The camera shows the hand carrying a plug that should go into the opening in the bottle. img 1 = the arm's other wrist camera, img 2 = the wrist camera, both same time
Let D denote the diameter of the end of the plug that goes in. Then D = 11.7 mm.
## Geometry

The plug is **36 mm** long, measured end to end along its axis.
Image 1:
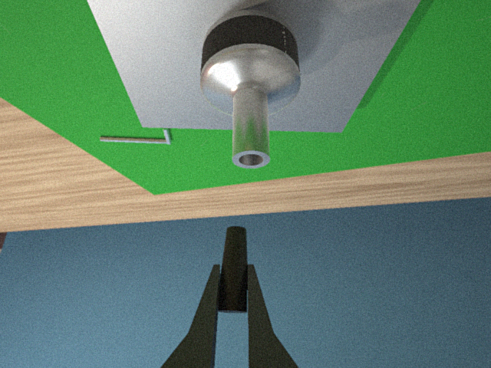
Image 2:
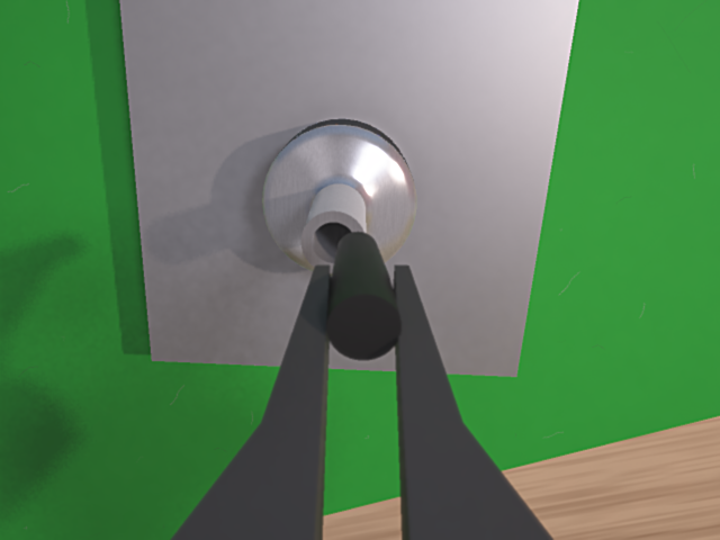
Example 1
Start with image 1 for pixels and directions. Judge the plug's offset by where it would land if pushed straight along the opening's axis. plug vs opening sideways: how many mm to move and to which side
6.9 mm, right
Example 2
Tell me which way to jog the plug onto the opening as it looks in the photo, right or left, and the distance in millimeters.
Right, 6.9 millimeters
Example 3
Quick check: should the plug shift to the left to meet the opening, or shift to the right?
It should shift to the right.
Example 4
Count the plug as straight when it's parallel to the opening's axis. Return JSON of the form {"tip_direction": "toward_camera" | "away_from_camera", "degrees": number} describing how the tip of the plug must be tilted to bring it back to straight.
{"tip_direction": "toward_camera", "degrees": 3}
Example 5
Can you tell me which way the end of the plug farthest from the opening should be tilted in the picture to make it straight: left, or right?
Right
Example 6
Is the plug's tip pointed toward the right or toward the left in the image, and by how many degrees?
Toward the right, 2°
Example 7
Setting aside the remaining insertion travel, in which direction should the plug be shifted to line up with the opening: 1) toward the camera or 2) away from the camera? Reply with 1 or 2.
1
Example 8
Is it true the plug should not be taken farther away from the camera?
Yes
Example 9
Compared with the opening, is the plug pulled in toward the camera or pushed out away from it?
Pushed out
